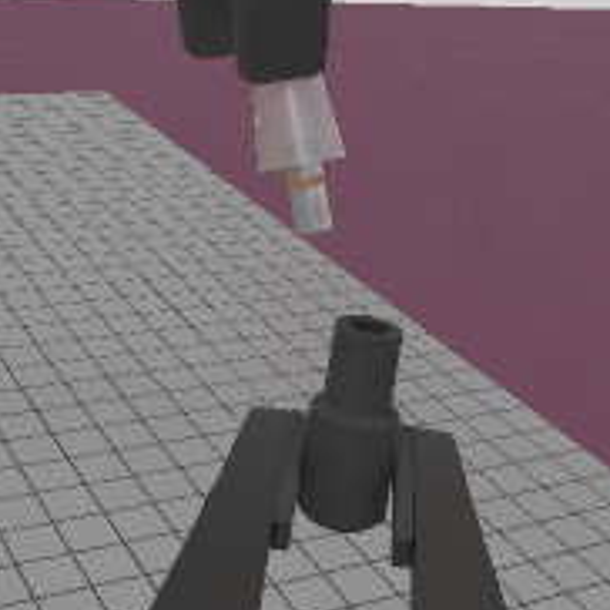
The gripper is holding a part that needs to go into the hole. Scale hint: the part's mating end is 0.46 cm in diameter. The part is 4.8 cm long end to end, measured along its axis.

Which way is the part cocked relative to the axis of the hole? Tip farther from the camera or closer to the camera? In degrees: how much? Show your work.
If it were straight, the part would be seen about 76° from end-on
It's seen about 85° from end-on
Its rear end leans 85 - 76 = 9° farther from the camera, so its tip points closer to the camera
So: Closer, 9°

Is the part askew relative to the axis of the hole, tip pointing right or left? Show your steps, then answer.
Tip at [314, 231]
10 mm back along its center line: [300, 152]
If it were straight, that would be at [327, 153]
The difference has a component of 27.3 px left
At about 7.92 px/mm, that's 27.3 / 7.92 = 3.4 mm
Its rear end leans asin(3.4 / 10) = 20° that way, so its tip points right
So: Right

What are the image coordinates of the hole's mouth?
[369, 326]

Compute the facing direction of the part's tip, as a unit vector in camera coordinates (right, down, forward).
[0.19, 0.98, -0.12]

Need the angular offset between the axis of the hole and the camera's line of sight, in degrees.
72°

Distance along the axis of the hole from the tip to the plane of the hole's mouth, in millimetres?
10.0 mm

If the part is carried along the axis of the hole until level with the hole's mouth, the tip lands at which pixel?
[302, 308]
